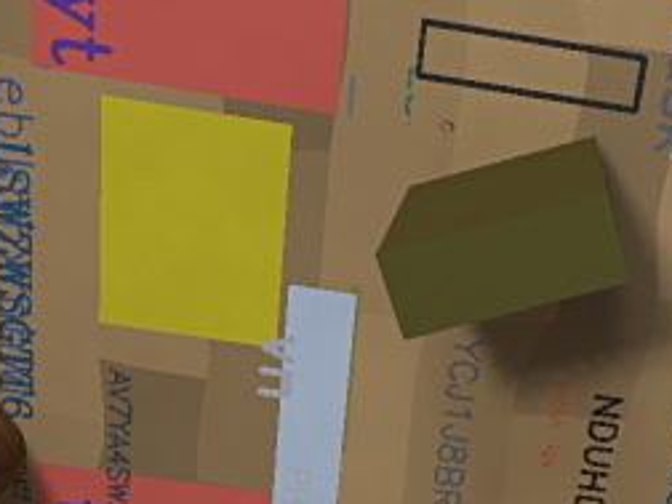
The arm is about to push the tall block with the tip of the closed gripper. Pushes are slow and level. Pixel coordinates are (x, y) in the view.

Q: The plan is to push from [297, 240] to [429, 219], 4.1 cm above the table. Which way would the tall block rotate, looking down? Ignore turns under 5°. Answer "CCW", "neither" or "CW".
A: CW

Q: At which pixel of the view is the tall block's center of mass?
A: [508, 228]
